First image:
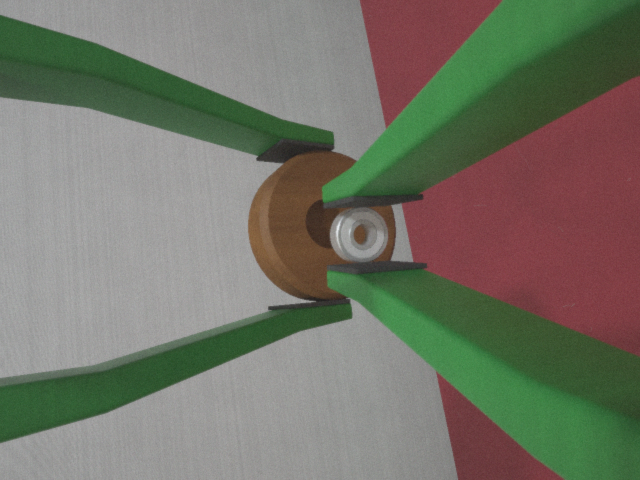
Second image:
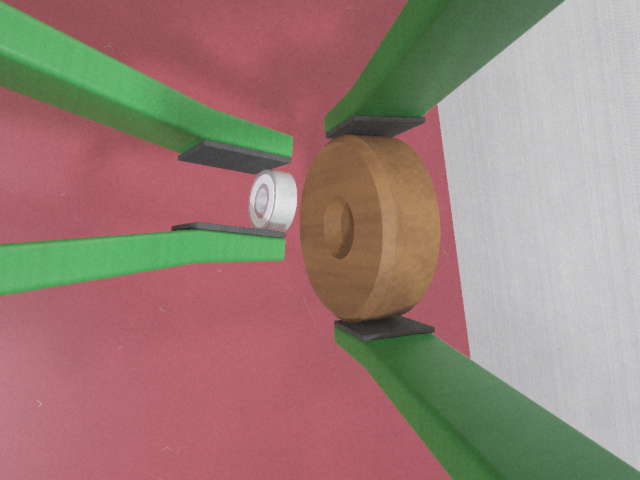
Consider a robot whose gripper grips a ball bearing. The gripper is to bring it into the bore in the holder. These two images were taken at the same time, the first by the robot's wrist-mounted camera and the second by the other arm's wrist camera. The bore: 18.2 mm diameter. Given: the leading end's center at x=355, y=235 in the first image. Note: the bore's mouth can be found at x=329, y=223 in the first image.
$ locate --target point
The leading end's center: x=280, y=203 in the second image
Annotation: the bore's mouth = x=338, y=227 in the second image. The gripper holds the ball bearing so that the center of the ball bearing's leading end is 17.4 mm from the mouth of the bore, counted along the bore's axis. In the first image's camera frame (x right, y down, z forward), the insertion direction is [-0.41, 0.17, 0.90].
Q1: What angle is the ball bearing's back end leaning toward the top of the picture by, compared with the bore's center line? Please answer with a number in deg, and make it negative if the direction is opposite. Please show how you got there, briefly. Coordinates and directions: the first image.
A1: Leading end at x=355, y=235
10 mm back along its center line: x=369, y=234
If it were straight, that would be at x=372, y=229
The difference has a component of 3.3 px toward the bottom of the picture
At about 3.35 px/mm, that's 3.3 / 3.35 = 1.0 mm
Its back end leans asin(1.0 / 10) = 6° that way, so its leading end points toward the top of the picture
Answer: -6
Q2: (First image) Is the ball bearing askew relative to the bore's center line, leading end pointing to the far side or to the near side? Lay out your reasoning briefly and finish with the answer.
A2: If it were straight, the ball bearing would be seen about 31° from end-on
It's seen about 23° from end-on
Its back end leans 31 - 23 = 8° to the near side, so its leading end points to the far side
Answer: Far side
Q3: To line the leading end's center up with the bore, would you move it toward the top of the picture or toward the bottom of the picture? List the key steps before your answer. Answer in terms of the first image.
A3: Leading end at x=355, y=235, bore at x=329, y=223
Gap along the axis ≈ 17.4 mm
Pushed straight in, it lands at x=331, y=243
Its miss has a component of 19.5 px toward the bottom of the picture
Scale that way ≈ 2.82 px/mm
Offset = 19.5 / 2.82 = 6.9 mm
Answer: Up
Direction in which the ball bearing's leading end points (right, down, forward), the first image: [-0.30, 0.02, 0.95]
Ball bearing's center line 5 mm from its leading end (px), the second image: x=264, y=201
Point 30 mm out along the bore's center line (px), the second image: x=237, y=232
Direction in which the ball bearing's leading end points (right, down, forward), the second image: [0.85, 0.10, 0.53]
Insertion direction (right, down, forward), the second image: [0.91, -0.05, 0.42]
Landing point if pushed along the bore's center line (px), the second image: x=336, y=202
